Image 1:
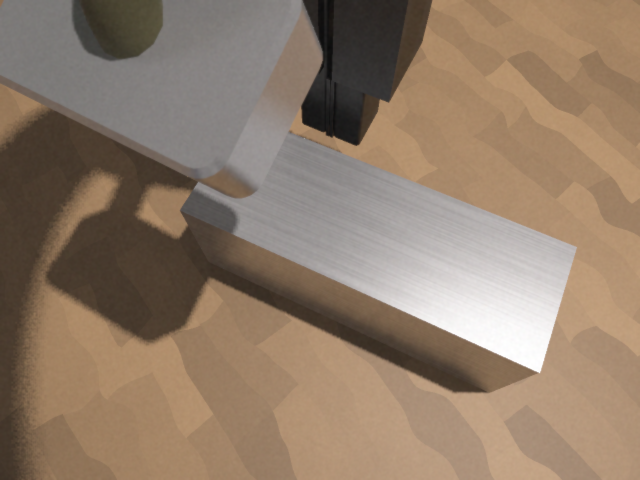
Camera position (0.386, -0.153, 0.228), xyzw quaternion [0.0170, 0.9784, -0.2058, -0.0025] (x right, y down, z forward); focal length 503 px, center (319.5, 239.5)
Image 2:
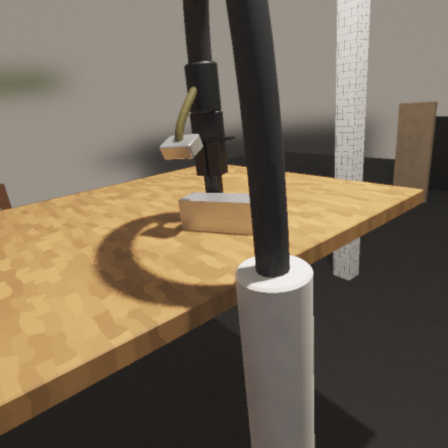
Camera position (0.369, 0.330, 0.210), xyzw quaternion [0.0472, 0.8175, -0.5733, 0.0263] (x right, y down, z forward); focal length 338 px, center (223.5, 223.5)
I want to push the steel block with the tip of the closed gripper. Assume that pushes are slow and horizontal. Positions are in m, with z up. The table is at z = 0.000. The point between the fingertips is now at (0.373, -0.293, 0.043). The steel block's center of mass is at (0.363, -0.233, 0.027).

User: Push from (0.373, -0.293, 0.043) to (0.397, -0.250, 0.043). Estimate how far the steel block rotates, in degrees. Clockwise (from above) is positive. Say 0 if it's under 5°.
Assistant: -25
